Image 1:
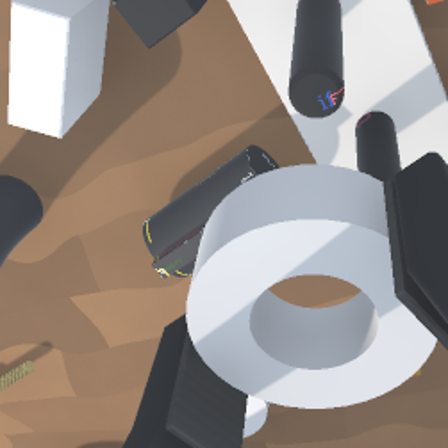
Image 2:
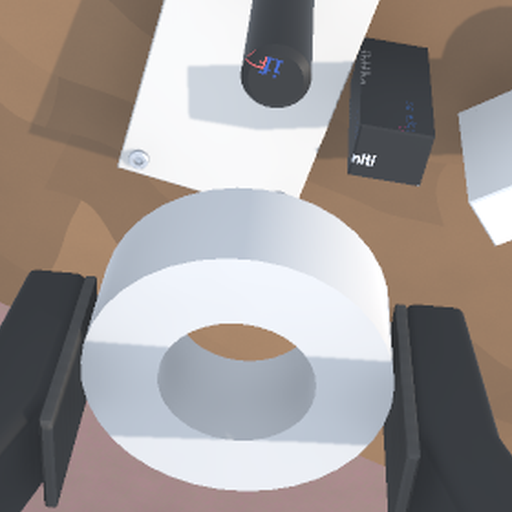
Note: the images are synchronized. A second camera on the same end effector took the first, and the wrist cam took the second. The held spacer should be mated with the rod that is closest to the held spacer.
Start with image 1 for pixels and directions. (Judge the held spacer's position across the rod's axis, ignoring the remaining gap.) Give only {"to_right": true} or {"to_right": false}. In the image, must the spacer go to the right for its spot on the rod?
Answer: {"to_right": false}
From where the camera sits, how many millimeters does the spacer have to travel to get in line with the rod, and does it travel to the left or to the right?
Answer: 1 mm, to the left
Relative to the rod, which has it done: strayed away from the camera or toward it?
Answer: toward
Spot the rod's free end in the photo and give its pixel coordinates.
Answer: [316, 95]
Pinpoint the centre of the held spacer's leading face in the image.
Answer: [315, 264]
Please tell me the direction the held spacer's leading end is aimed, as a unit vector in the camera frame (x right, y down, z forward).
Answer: [0.00, -0.64, 0.77]
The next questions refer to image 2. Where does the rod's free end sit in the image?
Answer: [275, 80]
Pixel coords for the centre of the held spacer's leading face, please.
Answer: [245, 306]
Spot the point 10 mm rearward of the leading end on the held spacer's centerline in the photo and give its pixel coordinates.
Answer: [240, 353]
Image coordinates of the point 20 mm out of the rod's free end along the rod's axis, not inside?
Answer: [271, 128]
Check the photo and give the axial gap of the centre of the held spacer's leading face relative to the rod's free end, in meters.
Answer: 0.073 m
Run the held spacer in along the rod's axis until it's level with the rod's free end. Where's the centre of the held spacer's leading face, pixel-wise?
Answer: [269, 79]
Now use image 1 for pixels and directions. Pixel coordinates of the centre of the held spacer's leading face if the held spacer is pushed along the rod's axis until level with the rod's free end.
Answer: [319, 92]
